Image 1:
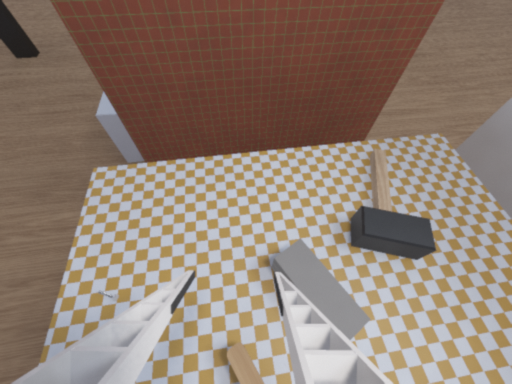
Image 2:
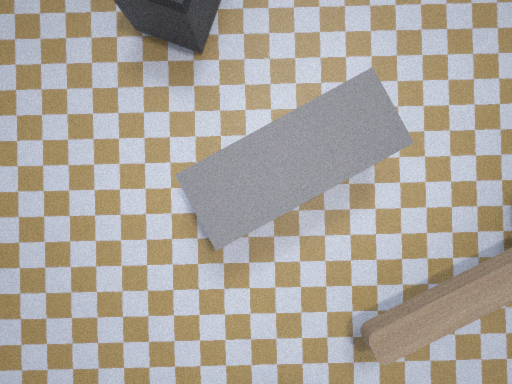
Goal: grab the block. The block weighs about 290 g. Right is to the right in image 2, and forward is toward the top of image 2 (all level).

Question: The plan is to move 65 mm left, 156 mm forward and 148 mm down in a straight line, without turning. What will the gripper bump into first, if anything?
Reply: Nothing
